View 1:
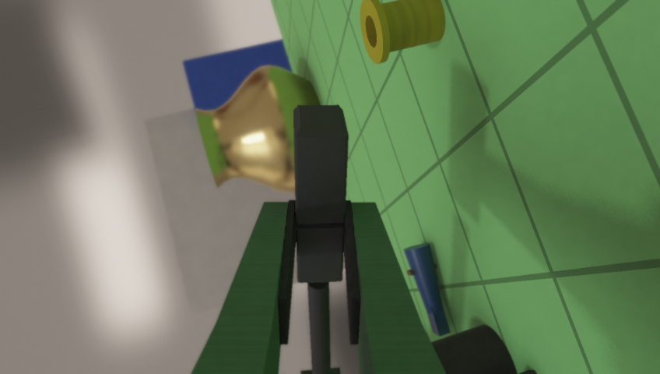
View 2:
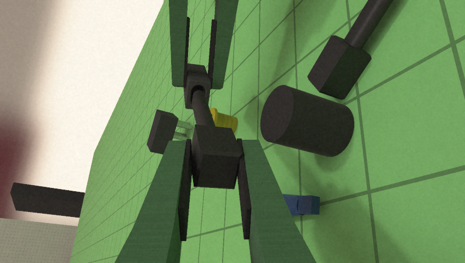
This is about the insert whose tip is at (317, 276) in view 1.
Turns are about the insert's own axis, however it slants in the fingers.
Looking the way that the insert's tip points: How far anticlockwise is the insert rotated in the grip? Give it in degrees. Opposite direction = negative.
-10
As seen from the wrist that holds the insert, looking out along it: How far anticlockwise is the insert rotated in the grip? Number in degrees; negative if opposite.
-10
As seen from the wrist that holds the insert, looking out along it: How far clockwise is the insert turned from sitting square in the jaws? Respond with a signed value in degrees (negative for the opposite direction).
10
